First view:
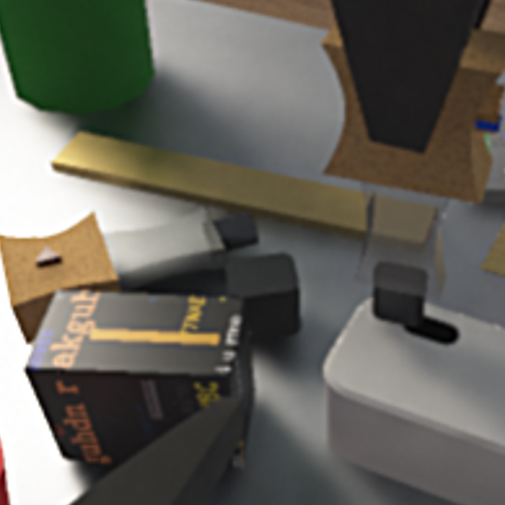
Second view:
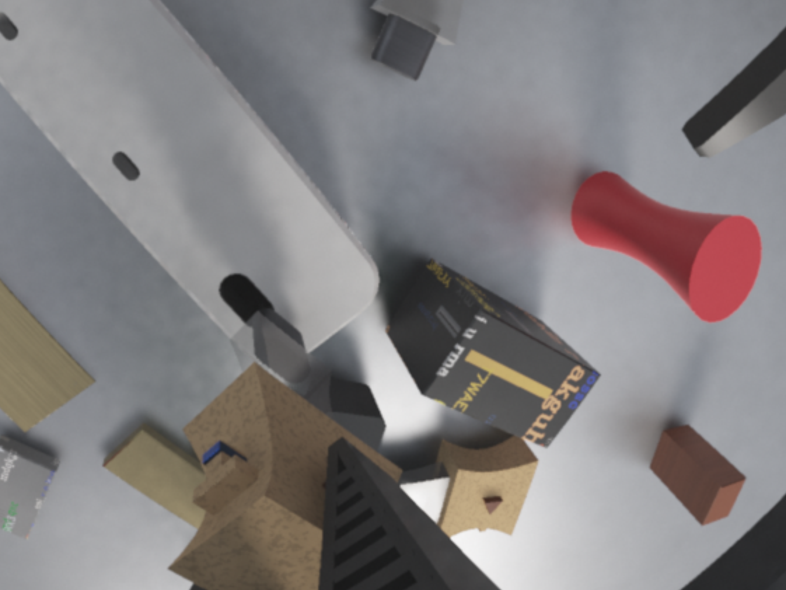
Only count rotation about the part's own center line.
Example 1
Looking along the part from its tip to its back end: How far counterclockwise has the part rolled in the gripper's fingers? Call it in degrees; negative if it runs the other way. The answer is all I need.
-3
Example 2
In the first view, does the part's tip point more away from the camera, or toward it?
Away
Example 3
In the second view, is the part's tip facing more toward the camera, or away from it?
Away
